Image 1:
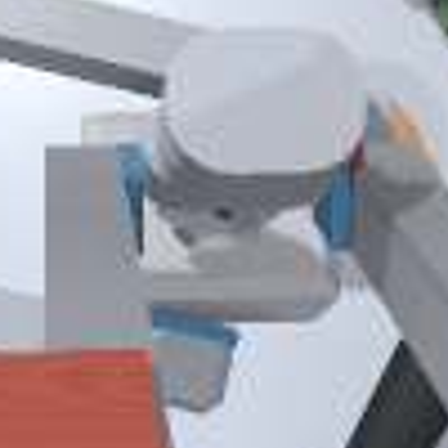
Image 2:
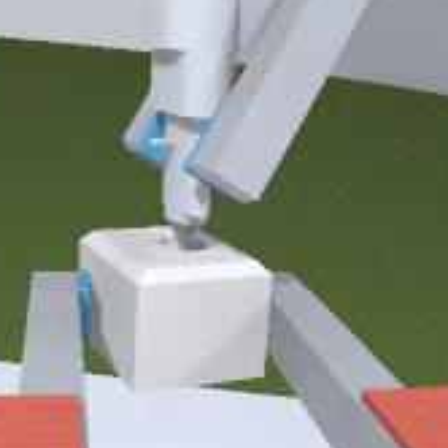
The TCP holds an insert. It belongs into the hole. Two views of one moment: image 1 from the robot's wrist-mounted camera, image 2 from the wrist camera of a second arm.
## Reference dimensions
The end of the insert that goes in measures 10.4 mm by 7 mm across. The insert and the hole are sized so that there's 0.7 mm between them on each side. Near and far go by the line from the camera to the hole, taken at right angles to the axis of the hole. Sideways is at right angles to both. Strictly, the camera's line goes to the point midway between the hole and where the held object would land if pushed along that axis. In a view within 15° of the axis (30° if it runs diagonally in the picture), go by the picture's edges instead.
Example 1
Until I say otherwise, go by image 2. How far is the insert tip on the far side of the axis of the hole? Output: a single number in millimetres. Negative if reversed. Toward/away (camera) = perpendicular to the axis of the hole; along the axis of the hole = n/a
0.0
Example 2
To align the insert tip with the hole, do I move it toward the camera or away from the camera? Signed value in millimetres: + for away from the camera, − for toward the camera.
0.0
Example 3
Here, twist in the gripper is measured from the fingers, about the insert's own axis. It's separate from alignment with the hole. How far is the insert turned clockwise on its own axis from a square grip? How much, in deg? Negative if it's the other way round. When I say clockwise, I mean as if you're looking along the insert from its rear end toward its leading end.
0
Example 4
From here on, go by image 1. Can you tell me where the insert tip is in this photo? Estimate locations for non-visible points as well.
(215, 216)
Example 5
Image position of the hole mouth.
(213, 219)
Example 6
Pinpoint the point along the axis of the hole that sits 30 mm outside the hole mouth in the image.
(240, 157)
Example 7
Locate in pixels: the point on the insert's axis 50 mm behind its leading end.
(266, 99)
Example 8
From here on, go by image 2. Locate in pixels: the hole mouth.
(183, 243)
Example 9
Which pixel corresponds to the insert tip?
(184, 234)
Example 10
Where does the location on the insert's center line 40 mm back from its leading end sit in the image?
(191, 28)
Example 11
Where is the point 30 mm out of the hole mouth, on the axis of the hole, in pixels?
(188, 91)
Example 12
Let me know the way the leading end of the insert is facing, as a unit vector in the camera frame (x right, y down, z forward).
[-0.01, 0.97, 0.24]
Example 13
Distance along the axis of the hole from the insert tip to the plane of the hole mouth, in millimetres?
2.0 mm
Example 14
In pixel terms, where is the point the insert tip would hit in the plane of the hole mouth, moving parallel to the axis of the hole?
(183, 243)
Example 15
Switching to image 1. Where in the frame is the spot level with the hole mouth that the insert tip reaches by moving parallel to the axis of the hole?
(213, 219)
